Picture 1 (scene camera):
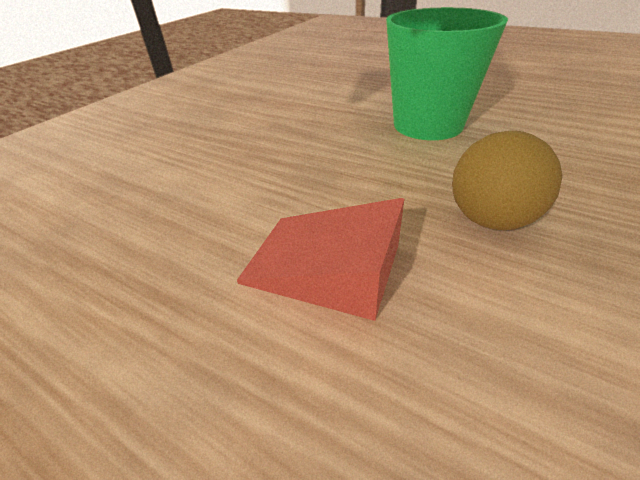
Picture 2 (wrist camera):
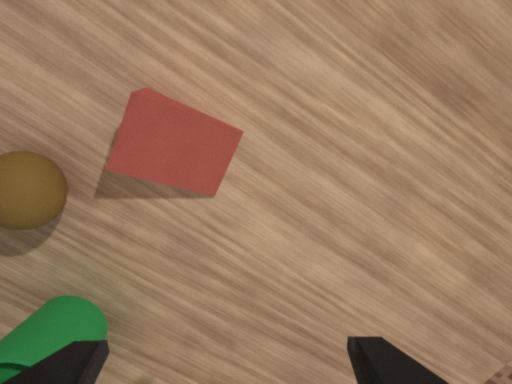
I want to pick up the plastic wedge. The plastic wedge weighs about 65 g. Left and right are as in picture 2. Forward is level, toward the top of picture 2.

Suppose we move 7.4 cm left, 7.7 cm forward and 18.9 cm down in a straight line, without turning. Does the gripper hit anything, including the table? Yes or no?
Yes
